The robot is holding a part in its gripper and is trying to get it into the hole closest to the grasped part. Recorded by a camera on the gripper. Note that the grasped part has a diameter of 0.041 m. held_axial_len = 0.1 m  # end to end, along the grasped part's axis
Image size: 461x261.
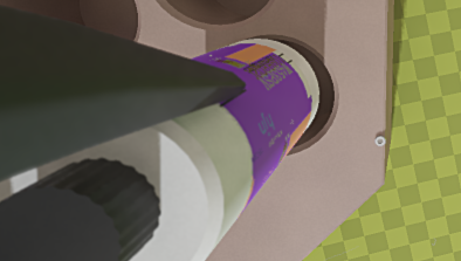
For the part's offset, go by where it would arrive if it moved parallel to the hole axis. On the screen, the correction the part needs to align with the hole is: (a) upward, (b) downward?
(b) downward
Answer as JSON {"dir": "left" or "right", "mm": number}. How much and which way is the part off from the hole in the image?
{"dir": "left", "mm": 2.9}
